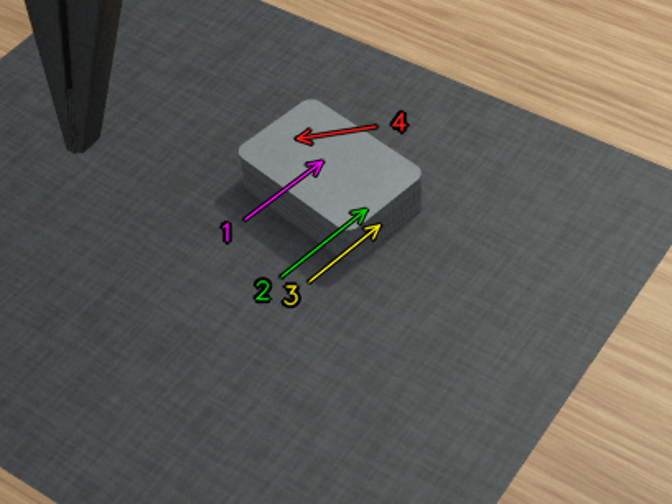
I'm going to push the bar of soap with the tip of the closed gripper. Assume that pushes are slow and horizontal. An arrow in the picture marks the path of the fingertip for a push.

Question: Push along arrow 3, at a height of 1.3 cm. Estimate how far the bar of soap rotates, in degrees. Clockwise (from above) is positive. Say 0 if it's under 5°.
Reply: -28
